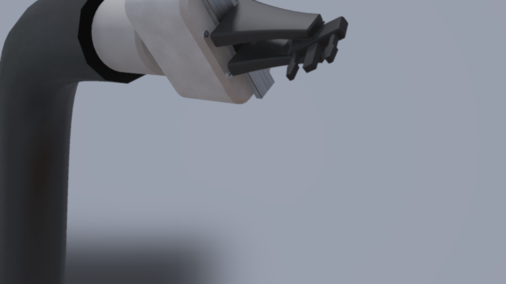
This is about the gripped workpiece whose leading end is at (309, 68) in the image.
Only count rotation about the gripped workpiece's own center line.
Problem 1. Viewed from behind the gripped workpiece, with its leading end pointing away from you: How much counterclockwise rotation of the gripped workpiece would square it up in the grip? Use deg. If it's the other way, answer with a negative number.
13
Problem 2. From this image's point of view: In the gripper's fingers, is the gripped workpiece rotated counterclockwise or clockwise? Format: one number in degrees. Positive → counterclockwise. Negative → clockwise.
13
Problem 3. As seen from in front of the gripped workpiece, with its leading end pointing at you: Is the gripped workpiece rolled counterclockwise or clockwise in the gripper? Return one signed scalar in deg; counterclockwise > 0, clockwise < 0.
13
